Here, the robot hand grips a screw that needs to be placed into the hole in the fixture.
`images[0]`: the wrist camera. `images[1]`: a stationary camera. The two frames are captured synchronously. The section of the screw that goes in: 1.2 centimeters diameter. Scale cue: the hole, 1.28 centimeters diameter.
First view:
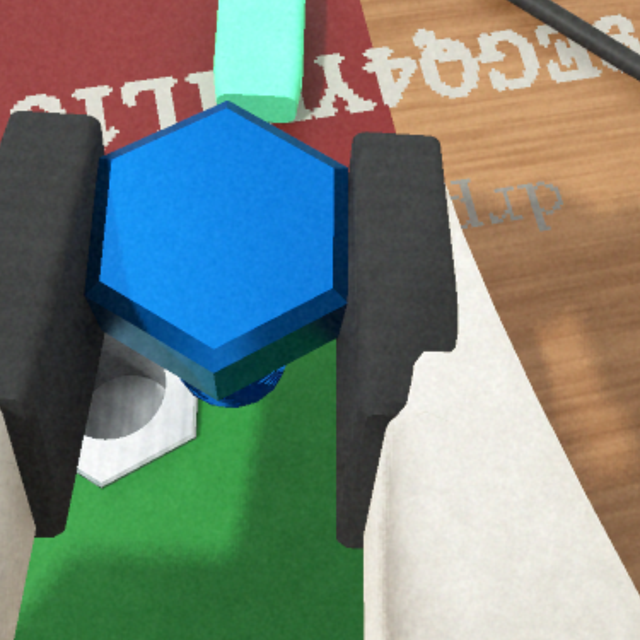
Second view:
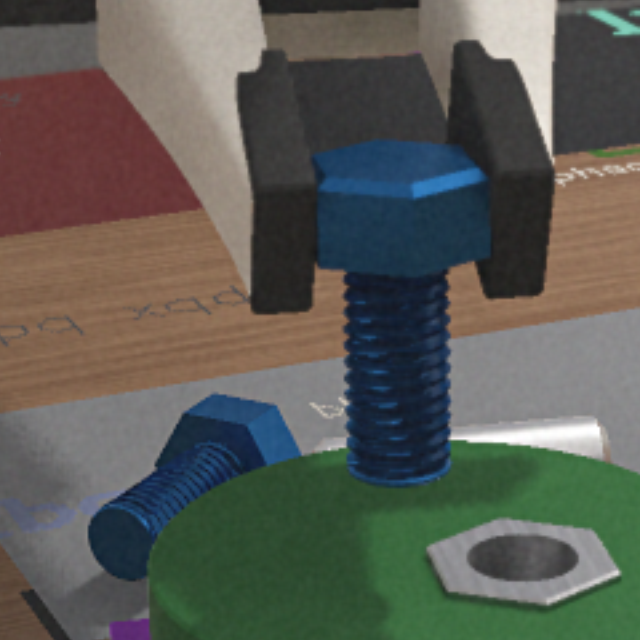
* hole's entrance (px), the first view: (110, 384)
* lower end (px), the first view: (232, 354)
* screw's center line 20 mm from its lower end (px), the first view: (226, 293)
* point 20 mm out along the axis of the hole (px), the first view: (82, 328)
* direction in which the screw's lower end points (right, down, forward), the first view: [-0.08, 0.37, 0.93]
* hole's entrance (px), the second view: (522, 557)
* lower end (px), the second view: (399, 469)
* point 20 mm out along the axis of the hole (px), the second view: (523, 395)
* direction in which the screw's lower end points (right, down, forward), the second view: [0.00, 0.95, 0.30]
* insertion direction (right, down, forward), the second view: [-0.01, 0.94, 0.33]
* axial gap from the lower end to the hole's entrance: 12.3 mm
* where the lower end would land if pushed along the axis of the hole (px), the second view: (400, 570)
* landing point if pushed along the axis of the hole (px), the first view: (234, 386)
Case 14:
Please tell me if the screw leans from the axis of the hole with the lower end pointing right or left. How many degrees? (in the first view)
1° right
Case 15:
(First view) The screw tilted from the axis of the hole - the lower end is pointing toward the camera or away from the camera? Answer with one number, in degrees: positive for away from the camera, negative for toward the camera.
2
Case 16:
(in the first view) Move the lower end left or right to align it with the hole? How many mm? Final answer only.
13.6 mm left
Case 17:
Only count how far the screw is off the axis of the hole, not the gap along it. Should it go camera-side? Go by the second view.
No.
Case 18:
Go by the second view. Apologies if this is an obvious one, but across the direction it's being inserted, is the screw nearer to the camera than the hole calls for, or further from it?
nearer
